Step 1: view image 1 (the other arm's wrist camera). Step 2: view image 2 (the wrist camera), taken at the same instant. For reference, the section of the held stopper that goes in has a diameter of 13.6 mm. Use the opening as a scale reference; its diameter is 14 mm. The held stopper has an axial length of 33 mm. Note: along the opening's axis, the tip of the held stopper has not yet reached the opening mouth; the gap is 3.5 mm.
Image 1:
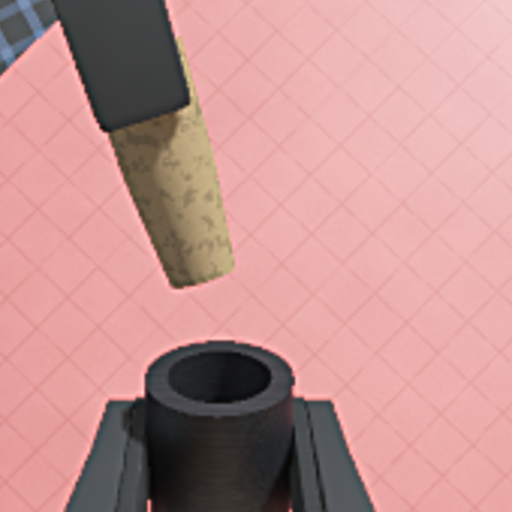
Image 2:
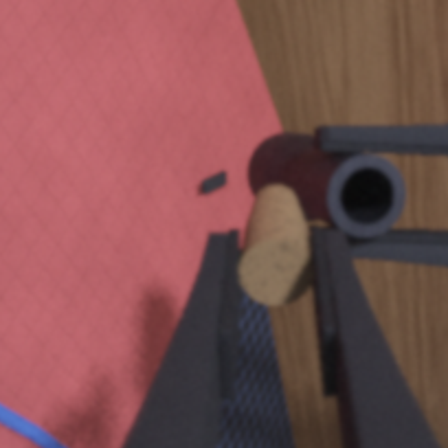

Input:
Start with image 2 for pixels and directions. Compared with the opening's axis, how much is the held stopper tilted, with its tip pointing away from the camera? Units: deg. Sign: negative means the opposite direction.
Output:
7.4
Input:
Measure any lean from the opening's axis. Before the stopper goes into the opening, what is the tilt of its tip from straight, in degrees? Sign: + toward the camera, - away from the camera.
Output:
-7.4°
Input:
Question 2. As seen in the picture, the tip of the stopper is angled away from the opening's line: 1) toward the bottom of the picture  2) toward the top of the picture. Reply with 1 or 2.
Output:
2
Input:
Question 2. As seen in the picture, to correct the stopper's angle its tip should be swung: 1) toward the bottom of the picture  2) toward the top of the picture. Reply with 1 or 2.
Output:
1
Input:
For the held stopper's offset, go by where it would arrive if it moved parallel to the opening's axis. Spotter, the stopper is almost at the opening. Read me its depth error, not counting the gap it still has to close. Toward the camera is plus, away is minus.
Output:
+21.8 mm
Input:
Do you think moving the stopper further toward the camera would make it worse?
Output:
Yes
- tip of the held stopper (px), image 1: (203, 276)
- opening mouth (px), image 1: (219, 376)
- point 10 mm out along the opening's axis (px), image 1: (219, 309)
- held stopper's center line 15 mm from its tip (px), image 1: (172, 179)
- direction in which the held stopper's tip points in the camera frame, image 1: [0.29, 0.90, 0.32]
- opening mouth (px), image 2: (367, 196)
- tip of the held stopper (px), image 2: (275, 205)
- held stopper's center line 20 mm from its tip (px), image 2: (276, 243)
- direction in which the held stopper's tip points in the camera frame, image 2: [-0.03, -0.43, 0.90]
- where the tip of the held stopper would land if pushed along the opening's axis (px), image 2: (271, 204)
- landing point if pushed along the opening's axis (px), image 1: (203, 297)
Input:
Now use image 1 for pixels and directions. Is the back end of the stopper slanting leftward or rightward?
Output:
It slants leftward.
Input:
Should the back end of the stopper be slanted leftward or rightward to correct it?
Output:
It should be slanted rightward.
